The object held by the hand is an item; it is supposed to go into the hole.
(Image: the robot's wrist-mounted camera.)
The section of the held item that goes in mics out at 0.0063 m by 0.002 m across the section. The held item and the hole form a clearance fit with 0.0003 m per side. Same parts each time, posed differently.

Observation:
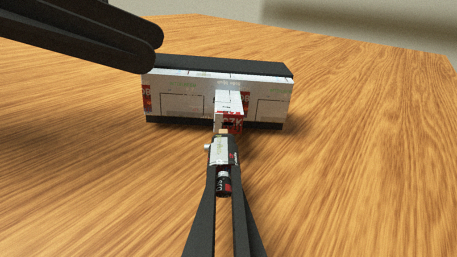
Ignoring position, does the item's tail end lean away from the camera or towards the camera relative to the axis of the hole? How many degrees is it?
towards, 1.2°
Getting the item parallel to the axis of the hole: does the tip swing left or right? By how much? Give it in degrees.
left, 0.4°
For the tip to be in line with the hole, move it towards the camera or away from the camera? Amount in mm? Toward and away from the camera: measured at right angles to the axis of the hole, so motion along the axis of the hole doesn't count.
towards, 3.3 mm
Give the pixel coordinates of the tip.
(223, 130)
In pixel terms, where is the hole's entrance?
(228, 123)
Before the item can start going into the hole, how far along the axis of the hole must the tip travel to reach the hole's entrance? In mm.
2.4 mm

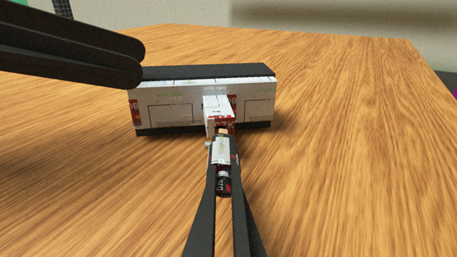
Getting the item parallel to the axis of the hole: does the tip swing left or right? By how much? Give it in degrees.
left, 7.1°
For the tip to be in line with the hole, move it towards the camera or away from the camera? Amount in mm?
away, 0.6 mm
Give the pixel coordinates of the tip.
(223, 130)
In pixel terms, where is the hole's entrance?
(220, 127)
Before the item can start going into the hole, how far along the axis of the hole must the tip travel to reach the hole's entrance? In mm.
5.4 mm

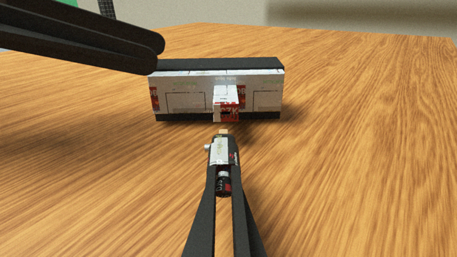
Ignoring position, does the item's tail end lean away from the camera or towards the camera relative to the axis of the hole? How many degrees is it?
towards, 0.2°
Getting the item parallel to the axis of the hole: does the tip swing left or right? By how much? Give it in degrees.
left, 0.1°
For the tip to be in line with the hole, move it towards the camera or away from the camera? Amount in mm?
towards, 0.7 mm
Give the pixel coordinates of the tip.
(223, 130)
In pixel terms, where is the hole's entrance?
(225, 113)
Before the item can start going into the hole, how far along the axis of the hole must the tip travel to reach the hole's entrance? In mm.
26.1 mm

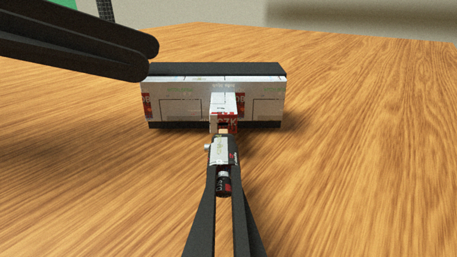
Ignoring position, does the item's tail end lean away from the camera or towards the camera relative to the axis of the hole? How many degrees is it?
0.0°
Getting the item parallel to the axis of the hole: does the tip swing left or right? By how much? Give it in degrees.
0.0°
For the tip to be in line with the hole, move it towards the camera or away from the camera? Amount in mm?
0.0 mm
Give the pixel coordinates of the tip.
(223, 130)
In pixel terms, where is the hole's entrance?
(223, 124)
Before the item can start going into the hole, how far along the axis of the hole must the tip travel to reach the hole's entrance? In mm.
8.8 mm

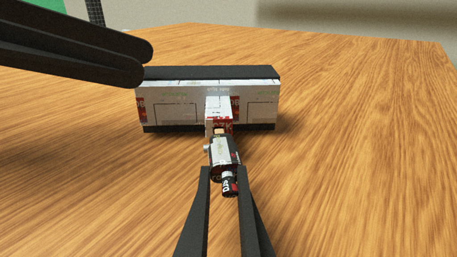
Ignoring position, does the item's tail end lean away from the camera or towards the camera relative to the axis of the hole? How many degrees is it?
away, 0.3°
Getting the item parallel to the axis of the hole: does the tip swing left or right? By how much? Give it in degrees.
right, 4.0°
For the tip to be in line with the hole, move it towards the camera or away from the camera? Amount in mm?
away, 3.7 mm
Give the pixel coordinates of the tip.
(219, 130)
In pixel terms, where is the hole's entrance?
(218, 128)
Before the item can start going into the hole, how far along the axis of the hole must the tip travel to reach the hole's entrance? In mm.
9.1 mm

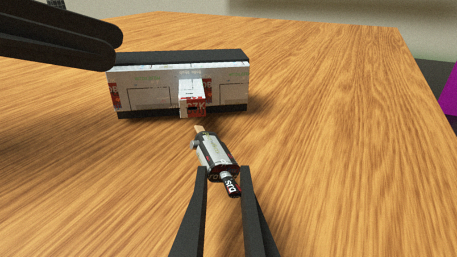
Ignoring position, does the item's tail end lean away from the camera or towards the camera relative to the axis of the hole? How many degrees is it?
away, 4.0°
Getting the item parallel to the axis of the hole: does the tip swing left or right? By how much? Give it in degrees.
right, 13.5°
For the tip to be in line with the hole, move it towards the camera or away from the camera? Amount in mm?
towards, 0.1 mm
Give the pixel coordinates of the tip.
(198, 126)
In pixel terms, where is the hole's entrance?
(192, 108)
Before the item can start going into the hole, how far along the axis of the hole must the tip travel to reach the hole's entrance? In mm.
27.8 mm

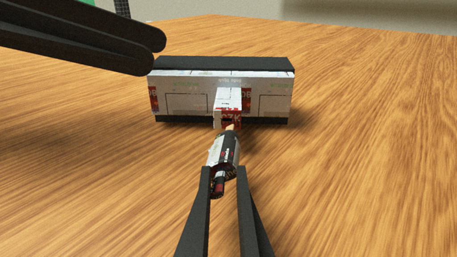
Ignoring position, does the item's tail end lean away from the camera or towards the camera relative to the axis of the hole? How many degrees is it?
away, 2.5°
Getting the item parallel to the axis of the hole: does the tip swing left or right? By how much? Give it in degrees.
left, 4.5°
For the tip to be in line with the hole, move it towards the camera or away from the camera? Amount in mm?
away, 0.2 mm
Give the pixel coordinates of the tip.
(230, 126)
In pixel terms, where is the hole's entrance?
(227, 119)
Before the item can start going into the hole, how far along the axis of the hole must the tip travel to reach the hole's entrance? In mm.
9.6 mm
